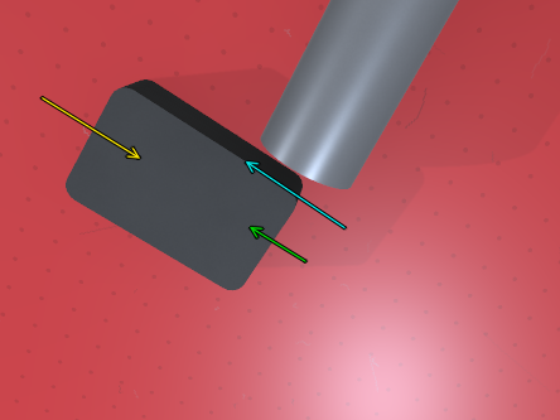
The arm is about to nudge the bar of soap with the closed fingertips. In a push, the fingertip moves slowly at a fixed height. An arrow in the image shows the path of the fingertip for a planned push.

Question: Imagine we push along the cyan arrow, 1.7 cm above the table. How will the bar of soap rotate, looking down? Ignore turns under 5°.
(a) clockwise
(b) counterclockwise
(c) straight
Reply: b
